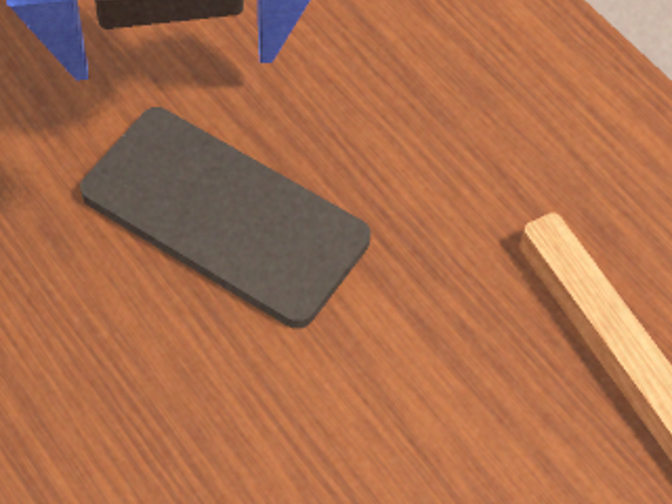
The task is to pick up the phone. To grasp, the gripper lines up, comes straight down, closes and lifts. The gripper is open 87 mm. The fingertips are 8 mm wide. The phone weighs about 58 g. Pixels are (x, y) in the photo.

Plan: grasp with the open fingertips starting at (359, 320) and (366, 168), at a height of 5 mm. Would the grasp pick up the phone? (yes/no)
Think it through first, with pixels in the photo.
Way in: clear.
The fingers overlap it by 3 mm from their tips.
They meet a corner or a slope.
That's too steep for friction to hold.
Answer: no
